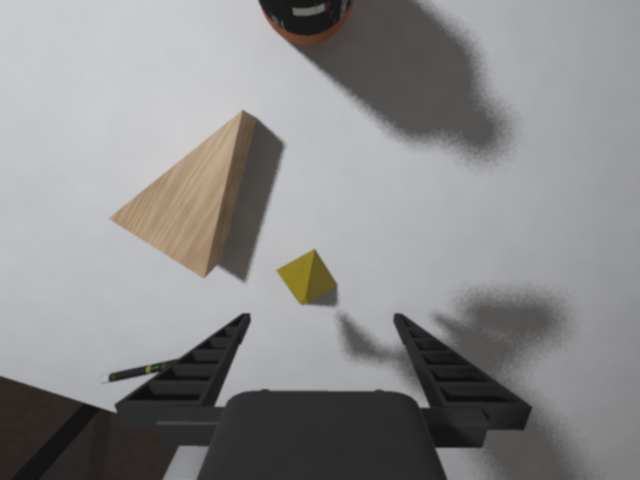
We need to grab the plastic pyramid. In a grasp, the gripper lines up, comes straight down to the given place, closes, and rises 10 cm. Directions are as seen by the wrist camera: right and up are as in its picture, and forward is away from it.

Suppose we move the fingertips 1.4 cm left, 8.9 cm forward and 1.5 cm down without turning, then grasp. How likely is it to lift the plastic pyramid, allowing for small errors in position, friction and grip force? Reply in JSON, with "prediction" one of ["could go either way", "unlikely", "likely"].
{"prediction": "unlikely"}
